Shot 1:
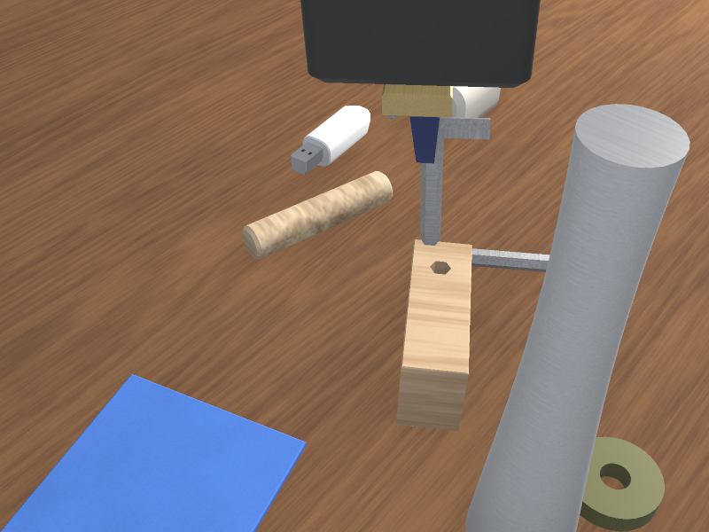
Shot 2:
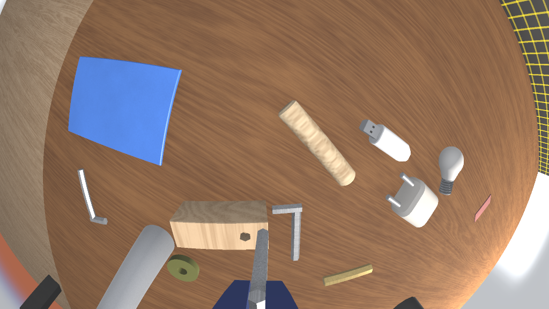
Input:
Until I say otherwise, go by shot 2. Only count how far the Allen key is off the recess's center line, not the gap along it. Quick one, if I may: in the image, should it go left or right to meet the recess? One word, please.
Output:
left
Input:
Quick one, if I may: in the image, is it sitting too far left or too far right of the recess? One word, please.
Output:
right
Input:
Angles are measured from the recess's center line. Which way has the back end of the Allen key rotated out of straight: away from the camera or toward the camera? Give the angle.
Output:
Toward the camera, 3°
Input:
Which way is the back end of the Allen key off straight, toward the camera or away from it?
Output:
Toward the camera, by 3°.
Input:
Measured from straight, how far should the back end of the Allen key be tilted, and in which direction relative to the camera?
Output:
3°, away from the camera
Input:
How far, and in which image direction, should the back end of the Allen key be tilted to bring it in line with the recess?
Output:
5° to the right
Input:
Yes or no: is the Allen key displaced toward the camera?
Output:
Yes
